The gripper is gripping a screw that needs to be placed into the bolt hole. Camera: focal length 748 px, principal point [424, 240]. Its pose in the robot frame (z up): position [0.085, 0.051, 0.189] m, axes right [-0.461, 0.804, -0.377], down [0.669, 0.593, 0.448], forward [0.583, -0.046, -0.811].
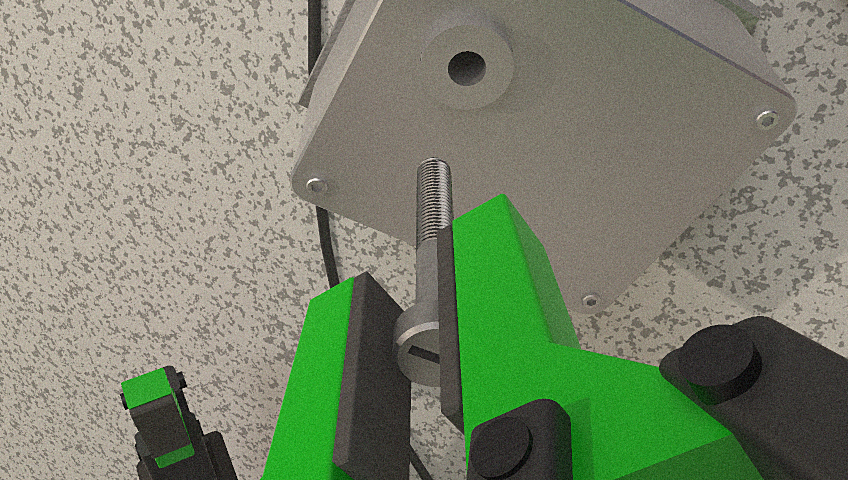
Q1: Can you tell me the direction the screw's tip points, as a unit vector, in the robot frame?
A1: [0.08, -0.39, -0.92]
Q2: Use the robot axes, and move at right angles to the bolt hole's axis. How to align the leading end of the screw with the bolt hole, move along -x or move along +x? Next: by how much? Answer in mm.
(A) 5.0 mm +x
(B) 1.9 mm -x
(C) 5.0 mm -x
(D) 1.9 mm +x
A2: C
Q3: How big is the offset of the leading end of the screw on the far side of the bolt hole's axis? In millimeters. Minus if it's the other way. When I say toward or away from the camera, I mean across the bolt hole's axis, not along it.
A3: 2.6
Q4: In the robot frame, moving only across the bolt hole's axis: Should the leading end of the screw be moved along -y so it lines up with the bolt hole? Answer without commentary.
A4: No
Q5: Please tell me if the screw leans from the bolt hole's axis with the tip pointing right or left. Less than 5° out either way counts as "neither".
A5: neither
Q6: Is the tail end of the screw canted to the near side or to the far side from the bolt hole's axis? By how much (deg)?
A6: 5° to the near side
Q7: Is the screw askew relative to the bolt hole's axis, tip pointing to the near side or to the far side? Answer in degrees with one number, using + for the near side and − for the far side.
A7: -5
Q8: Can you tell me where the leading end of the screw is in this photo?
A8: [433, 171]
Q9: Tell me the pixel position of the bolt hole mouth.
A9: [467, 68]
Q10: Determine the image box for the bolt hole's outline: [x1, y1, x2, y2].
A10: [447, 51, 486, 85]
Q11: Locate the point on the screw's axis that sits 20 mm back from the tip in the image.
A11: [435, 254]
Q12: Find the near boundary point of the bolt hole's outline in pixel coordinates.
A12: [467, 51]
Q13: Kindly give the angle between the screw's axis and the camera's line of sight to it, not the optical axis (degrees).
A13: 31
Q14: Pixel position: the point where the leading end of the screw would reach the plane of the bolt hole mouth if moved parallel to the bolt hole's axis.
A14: [435, 83]
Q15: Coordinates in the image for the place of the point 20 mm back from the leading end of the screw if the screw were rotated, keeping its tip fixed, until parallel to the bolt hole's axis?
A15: [432, 264]
